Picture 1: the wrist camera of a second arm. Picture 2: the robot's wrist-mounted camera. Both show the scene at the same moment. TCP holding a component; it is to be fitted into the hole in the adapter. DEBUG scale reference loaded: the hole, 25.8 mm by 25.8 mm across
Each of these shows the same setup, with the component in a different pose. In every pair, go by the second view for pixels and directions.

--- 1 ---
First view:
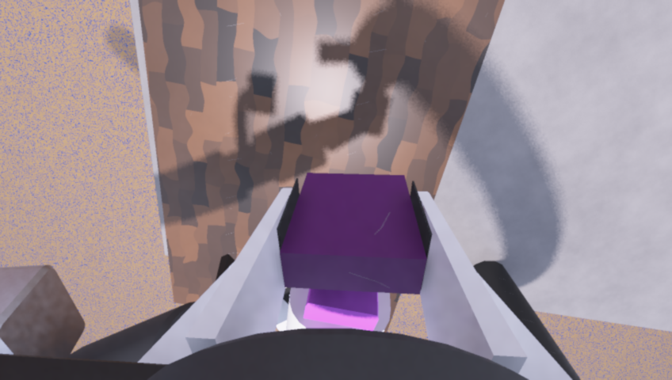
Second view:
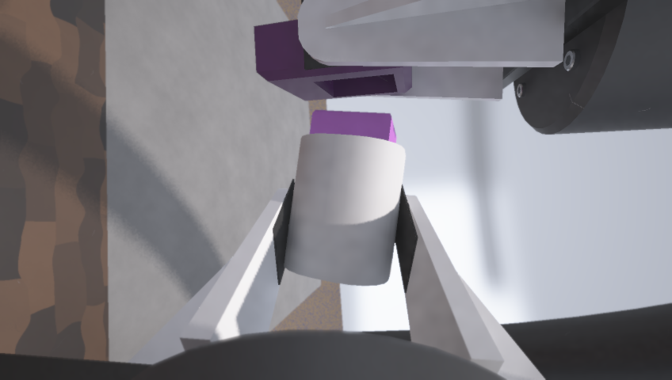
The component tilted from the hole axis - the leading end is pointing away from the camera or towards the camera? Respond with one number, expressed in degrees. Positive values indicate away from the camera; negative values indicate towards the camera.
+9.1

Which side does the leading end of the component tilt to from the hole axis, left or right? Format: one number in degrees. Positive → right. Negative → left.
+8.4

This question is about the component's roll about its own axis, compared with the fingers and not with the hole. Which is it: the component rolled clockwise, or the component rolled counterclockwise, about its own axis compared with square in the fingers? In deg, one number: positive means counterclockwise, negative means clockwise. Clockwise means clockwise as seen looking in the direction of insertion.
+13.1

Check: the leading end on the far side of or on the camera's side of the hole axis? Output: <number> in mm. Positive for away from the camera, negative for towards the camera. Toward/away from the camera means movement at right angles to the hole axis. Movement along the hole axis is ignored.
-4.2

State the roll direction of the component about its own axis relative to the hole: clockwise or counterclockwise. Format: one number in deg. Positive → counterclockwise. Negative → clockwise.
+0.9
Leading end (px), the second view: (358, 122)
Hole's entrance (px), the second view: (359, 87)
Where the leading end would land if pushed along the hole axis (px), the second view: (357, 84)

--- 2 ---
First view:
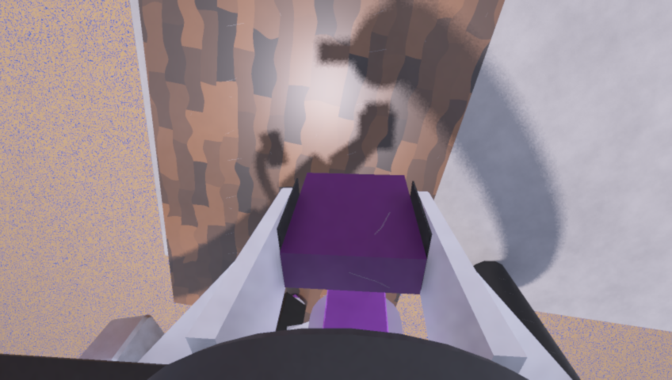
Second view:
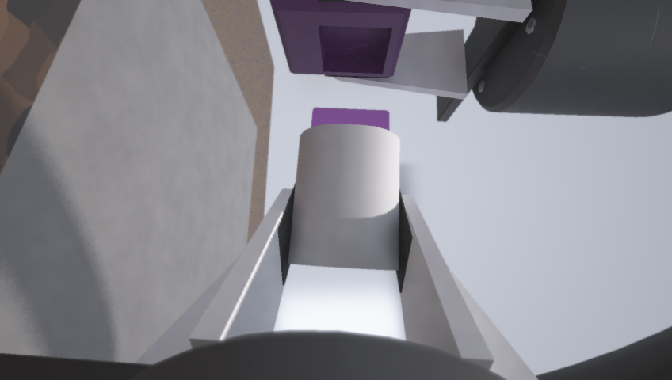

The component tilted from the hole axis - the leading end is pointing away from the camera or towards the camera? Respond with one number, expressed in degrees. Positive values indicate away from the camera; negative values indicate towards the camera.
0.0

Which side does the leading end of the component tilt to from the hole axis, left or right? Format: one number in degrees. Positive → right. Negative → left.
0.0

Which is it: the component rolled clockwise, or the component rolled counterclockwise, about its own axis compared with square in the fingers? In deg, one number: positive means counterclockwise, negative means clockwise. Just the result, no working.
0.0

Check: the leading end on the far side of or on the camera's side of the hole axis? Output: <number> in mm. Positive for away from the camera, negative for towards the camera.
0.0

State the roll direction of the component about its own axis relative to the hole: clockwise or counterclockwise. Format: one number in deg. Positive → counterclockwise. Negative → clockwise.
0.0
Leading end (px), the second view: (350, 124)
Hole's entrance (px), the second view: (353, 52)
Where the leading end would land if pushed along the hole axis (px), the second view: (353, 52)

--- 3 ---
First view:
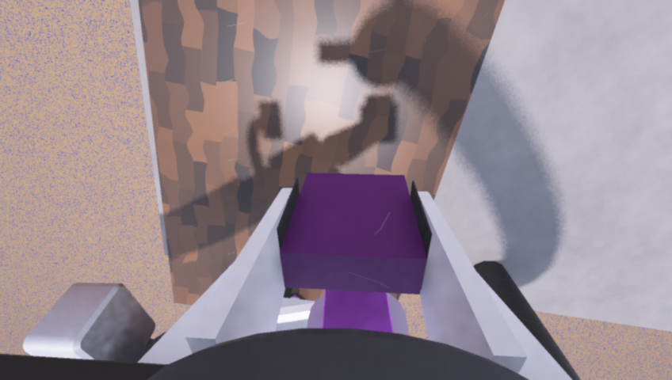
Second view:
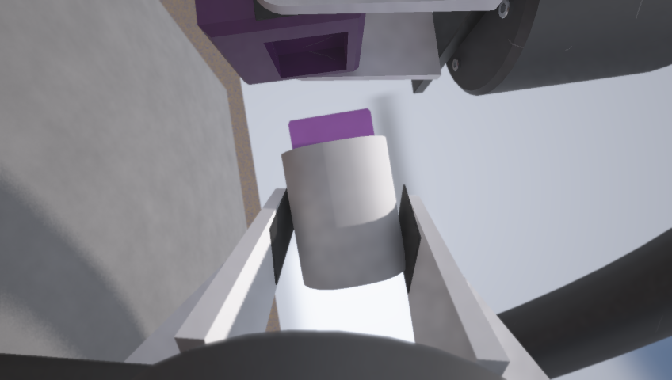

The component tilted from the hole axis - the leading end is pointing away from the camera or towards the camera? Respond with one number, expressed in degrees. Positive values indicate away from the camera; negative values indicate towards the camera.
-3.1

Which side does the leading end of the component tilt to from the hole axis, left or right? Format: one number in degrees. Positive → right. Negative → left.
-2.7

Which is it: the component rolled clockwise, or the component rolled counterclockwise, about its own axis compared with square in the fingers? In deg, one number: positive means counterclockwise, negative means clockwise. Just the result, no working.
-4.6

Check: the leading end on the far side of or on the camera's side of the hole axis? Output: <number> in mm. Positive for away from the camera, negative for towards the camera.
-0.1

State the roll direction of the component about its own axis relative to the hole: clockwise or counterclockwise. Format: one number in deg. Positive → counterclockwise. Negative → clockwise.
-3.0
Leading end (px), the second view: (328, 122)
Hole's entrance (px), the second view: (310, 57)
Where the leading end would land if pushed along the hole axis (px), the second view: (320, 56)

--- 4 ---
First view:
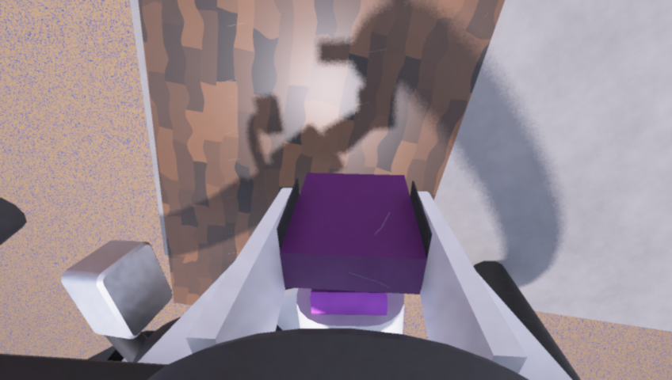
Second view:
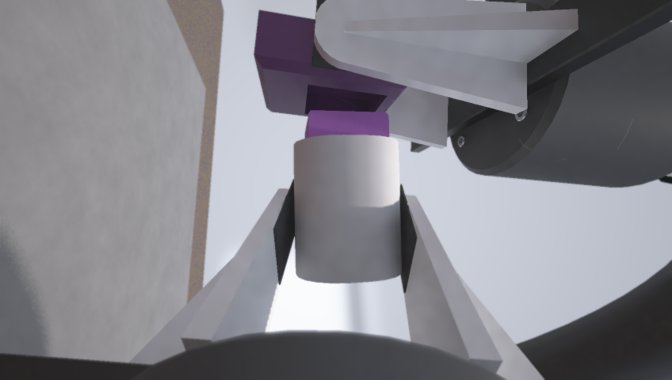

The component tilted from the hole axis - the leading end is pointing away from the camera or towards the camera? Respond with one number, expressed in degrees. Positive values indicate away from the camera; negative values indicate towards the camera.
-3.8

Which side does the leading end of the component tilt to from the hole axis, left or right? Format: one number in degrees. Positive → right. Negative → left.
-5.7

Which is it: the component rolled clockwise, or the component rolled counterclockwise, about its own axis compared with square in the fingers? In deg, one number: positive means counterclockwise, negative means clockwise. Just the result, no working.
-10.7

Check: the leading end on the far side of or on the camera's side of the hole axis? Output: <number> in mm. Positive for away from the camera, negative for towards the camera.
-2.9

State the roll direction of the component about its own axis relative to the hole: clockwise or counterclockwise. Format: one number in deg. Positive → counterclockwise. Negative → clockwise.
-0.5
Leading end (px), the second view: (342, 122)
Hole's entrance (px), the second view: (341, 105)
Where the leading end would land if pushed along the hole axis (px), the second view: (343, 102)

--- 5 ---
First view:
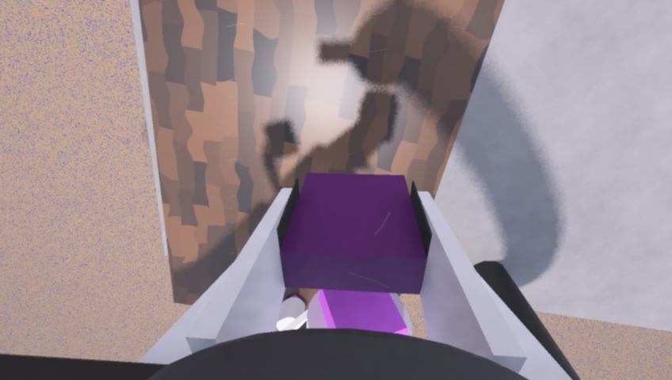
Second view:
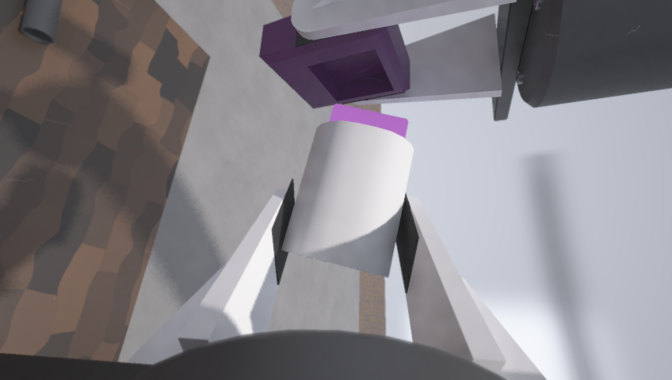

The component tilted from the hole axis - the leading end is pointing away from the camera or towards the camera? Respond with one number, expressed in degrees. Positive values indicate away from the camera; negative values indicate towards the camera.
+2.0

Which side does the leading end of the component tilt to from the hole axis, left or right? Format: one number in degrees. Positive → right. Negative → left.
+10.6

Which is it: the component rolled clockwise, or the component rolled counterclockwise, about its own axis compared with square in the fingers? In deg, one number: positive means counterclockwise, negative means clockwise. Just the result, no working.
-0.7

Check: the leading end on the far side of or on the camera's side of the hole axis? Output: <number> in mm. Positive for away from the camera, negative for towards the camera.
-0.1

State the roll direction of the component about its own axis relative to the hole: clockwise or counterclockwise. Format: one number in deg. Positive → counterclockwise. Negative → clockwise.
-24.2
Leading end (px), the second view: (367, 127)
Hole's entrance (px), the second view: (353, 79)
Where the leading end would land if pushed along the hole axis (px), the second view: (369, 79)
